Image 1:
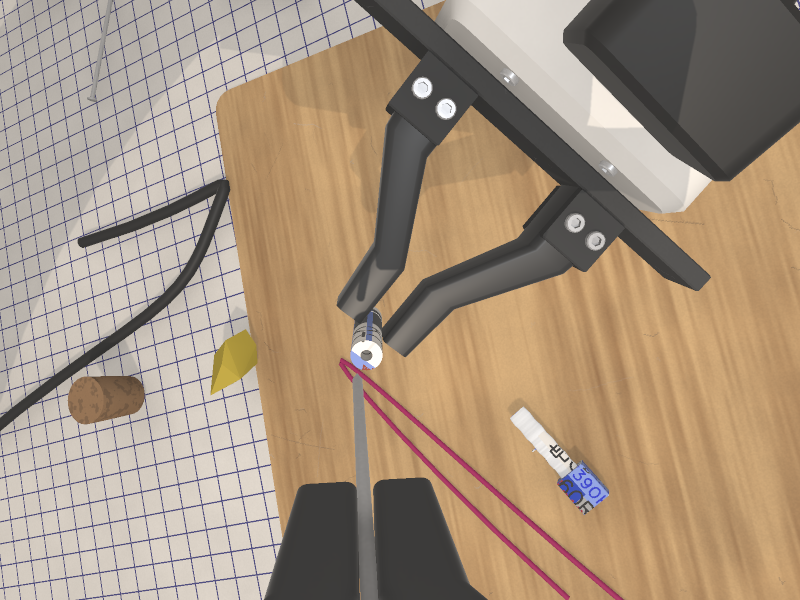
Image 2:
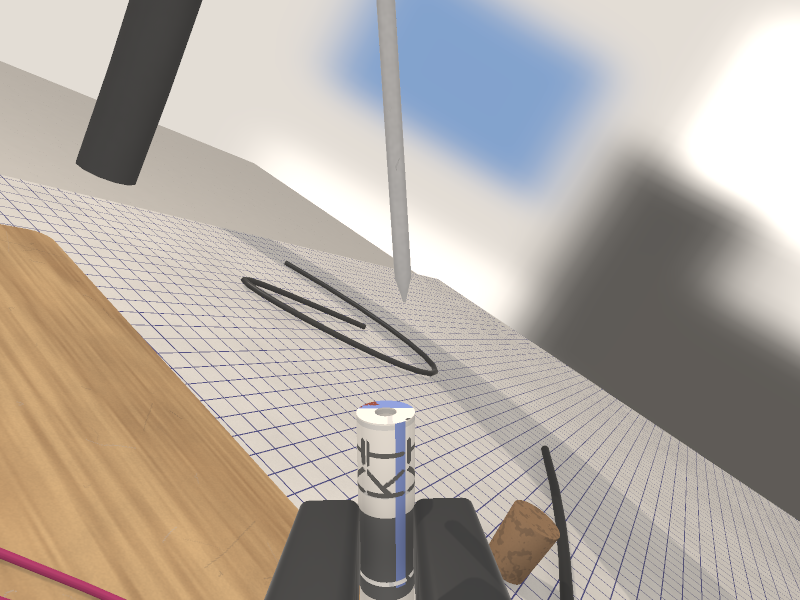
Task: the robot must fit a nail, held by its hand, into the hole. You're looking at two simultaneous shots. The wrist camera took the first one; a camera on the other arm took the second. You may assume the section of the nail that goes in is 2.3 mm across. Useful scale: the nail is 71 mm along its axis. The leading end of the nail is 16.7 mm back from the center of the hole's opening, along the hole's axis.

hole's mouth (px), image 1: (366, 355)
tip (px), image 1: (357, 374)
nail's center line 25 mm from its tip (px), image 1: (360, 428)
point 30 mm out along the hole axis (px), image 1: (363, 408)
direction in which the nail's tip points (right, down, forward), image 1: [-0.10, -0.31, 0.95]
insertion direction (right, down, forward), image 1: [-0.04, -0.29, 0.96]
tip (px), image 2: (404, 301)
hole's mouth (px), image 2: (385, 411)
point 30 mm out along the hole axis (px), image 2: (383, 205)
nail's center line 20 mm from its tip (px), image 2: (395, 155)
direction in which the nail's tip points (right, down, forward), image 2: [0.06, 0.97, 0.23]
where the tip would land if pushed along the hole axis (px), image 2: (404, 412)
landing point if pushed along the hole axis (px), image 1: (359, 348)
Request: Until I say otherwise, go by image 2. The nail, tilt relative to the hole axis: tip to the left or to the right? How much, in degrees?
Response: 3° right
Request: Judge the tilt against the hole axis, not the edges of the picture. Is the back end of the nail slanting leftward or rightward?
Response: It slants leftward.
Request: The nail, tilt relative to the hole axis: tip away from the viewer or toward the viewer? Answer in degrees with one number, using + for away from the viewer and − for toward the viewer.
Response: 1
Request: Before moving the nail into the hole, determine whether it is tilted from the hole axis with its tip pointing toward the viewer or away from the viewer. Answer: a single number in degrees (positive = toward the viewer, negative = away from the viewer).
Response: -1
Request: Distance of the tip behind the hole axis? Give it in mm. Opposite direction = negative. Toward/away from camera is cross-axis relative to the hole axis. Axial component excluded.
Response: -0.4
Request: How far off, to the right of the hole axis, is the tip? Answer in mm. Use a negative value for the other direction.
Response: 2.8
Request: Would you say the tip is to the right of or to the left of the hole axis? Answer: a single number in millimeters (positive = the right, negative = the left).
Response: 2.8
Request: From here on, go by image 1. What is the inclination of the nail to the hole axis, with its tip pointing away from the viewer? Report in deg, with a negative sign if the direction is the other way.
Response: -1
